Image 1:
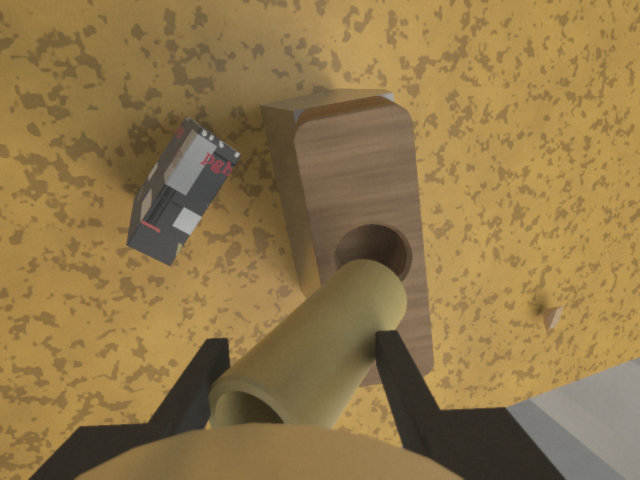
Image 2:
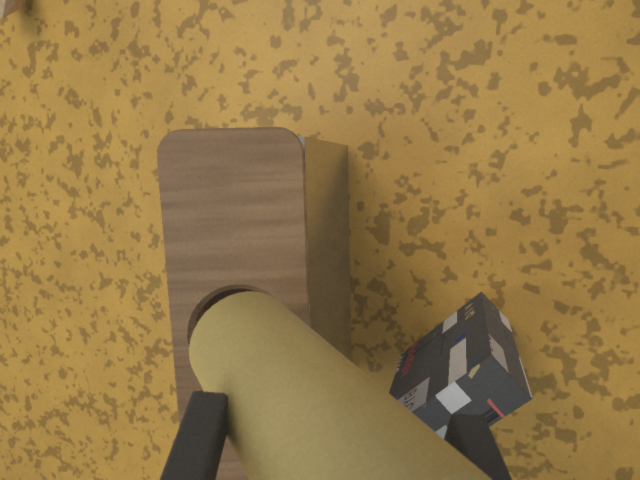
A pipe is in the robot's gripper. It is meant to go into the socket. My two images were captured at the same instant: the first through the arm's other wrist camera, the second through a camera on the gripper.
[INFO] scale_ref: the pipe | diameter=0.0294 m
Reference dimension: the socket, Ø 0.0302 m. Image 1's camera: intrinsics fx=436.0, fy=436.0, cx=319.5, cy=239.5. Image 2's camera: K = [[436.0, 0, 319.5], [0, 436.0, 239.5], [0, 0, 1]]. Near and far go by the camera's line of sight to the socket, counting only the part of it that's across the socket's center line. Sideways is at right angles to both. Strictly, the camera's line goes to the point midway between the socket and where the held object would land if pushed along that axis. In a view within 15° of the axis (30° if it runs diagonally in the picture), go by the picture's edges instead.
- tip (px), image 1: x=368, y=295
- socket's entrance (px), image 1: x=371, y=260
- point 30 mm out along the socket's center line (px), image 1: x=381, y=297
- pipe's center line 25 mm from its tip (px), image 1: x=340, y=328
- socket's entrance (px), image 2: x=240, y=335
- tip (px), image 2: x=243, y=342
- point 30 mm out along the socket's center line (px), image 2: x=222, y=380
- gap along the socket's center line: 18.7 mm
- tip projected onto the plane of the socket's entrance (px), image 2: x=252, y=319
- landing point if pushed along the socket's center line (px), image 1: x=363, y=272
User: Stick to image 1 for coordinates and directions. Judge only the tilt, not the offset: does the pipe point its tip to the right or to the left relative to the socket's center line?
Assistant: right
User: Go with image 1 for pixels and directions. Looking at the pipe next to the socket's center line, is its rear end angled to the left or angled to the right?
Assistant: left
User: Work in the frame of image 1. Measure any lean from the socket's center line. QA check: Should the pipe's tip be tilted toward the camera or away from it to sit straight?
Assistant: The tip should be tilted 10° toward the camera.
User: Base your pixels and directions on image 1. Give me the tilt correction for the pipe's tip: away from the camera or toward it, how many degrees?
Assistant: Toward the camera, 10°
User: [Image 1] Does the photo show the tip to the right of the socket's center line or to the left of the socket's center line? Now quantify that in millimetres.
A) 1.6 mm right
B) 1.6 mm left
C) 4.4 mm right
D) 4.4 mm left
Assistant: D
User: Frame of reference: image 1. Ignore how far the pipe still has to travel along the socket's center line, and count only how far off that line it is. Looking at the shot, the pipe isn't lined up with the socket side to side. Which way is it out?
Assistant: Left
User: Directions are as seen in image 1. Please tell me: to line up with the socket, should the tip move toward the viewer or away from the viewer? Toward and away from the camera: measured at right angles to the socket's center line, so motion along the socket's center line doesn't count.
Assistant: toward
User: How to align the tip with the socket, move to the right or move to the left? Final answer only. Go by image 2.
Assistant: left
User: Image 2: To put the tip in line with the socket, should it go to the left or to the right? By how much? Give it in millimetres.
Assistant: 1.5 mm left
